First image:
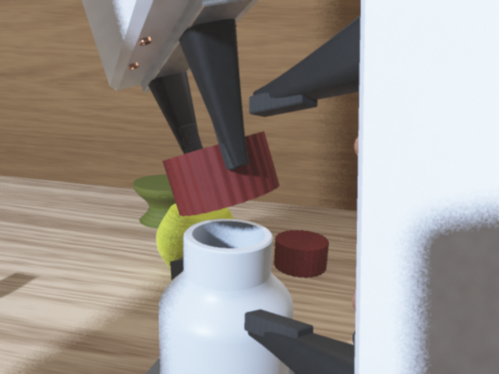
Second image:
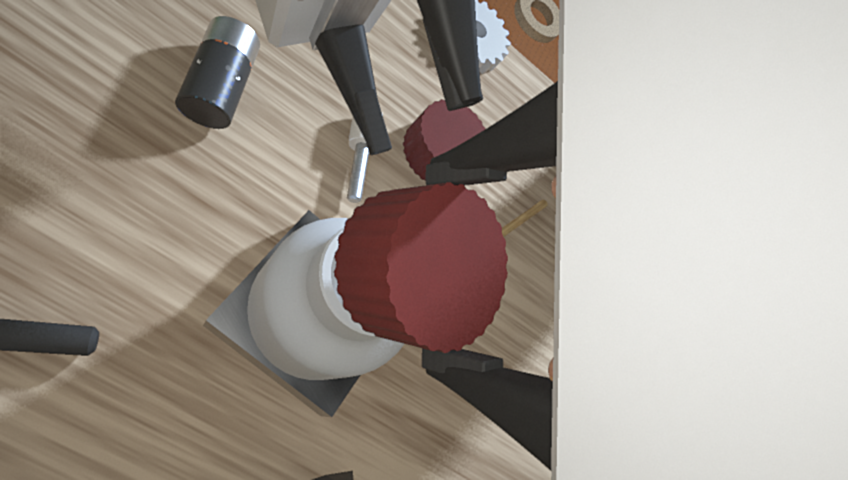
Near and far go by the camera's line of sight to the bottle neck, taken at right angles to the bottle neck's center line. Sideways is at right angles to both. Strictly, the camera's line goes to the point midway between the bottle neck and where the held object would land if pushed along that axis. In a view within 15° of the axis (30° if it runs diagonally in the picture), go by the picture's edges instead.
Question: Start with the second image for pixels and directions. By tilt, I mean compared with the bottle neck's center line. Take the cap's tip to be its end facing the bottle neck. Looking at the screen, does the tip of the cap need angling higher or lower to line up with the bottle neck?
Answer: Lower
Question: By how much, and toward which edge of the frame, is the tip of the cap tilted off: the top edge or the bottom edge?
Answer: 20° toward the top edge
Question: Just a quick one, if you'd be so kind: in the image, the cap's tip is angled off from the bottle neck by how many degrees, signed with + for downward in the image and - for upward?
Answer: -20°
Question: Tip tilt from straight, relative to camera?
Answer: 6° toward the camera.
